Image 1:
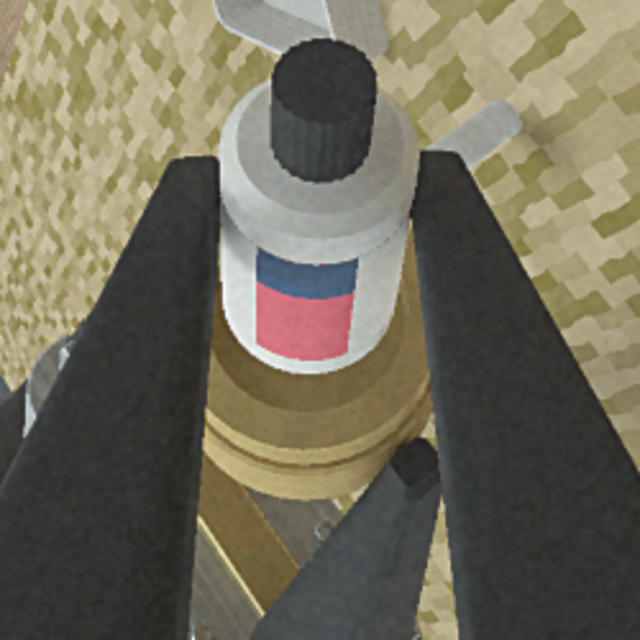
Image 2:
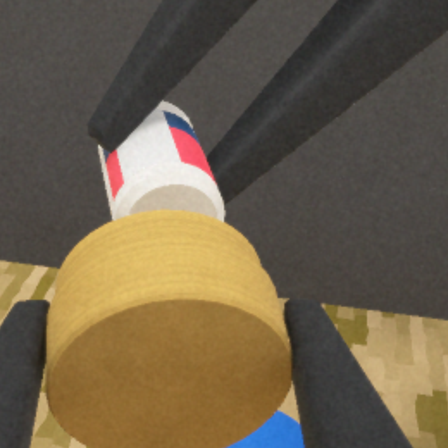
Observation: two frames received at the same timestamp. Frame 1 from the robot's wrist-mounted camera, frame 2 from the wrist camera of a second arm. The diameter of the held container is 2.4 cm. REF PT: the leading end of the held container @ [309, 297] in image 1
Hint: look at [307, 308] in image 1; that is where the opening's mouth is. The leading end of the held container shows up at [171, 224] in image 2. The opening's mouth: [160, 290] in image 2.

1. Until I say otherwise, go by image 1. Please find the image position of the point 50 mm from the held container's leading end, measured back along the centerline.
[324, 83]
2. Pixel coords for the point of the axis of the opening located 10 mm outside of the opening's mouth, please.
[306, 283]
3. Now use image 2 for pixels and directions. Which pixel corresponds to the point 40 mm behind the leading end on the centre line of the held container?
[144, 136]
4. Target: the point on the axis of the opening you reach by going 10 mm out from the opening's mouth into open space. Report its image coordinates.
[156, 256]
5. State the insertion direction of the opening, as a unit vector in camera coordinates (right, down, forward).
[0.12, 0.56, -0.82]
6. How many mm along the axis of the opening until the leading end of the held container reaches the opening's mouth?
17.0 mm
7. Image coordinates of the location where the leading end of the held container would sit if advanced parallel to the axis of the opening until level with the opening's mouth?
[180, 280]
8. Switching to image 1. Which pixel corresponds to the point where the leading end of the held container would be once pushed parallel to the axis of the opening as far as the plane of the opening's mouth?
[310, 337]
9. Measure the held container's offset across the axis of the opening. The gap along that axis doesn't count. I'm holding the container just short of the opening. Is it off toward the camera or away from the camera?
It's off toward the camera.
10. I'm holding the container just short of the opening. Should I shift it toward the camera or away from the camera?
I should shift it away from the camera.
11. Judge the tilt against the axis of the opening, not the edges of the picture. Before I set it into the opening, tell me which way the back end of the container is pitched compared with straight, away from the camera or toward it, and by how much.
Away from the camera by 7°
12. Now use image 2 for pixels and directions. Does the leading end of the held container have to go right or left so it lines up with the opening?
Left
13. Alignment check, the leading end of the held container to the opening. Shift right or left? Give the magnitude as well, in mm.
Left, 4.1 mm
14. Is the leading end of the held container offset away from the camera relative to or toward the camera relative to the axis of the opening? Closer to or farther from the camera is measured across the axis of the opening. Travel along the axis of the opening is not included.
Toward
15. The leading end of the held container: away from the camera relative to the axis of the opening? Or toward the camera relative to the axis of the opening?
Toward
